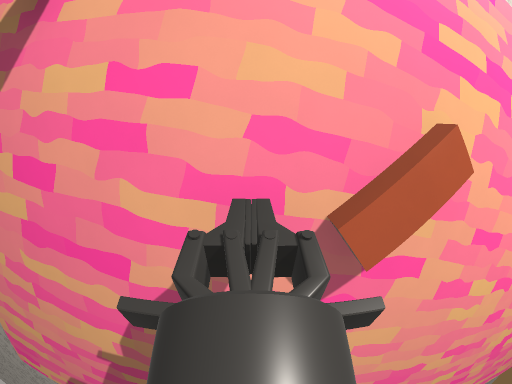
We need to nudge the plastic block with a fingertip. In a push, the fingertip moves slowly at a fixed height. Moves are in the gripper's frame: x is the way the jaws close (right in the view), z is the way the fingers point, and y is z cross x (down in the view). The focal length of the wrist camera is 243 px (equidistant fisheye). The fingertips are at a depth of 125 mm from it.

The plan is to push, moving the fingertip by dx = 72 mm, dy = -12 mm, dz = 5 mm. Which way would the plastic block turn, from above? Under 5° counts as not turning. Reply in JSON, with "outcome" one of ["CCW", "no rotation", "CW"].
{"outcome": "CCW"}

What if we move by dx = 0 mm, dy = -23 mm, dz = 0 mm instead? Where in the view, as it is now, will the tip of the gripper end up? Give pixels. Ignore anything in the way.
[251, 178]

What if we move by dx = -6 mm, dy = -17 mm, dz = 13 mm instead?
[238, 174]
